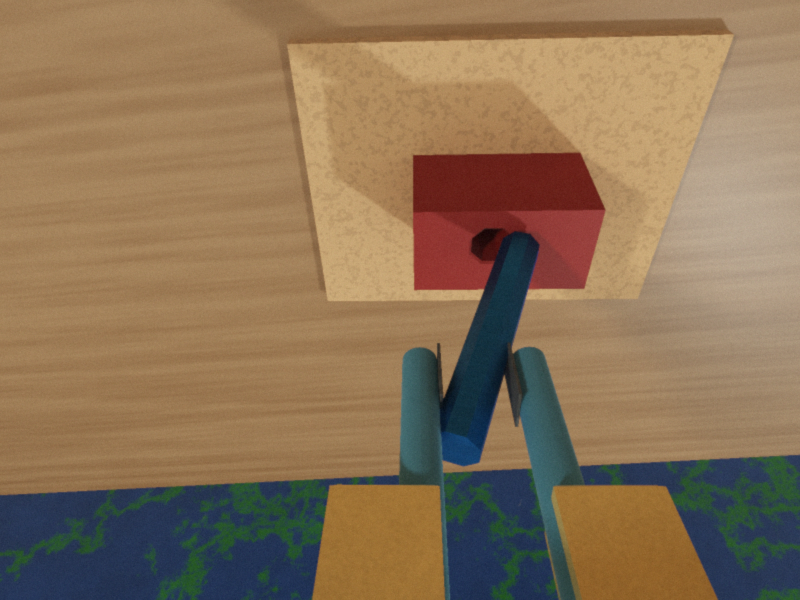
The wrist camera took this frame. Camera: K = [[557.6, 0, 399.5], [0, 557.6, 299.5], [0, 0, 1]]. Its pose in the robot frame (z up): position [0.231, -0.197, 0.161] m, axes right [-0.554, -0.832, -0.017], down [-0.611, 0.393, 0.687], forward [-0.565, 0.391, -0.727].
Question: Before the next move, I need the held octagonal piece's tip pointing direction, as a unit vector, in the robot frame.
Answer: [-0.19, -0.26, -0.95]

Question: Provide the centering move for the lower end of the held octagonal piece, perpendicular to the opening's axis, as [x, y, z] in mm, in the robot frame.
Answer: [2.4, 7.2, 0.0]

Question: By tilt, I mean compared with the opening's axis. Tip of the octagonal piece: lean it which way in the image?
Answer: Left

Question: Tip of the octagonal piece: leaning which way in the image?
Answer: Right

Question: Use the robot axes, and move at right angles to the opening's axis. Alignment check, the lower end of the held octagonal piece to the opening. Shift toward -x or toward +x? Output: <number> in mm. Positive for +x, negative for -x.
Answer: 2.4

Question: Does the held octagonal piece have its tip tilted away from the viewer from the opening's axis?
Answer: Yes

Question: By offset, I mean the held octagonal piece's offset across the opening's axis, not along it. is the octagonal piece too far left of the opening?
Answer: no

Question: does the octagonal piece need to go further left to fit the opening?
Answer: yes
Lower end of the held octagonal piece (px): (520, 247)
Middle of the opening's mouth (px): (492, 246)
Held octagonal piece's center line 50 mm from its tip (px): (476, 380)
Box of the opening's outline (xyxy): [471, 229, 513, 262]
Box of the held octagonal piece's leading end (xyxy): [501, 231, 539, 262]
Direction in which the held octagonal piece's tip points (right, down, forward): [0.34, -0.64, 0.69]
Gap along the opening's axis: 2.8 mm
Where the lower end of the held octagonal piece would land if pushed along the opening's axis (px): (519, 241)
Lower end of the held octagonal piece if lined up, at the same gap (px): (493, 252)
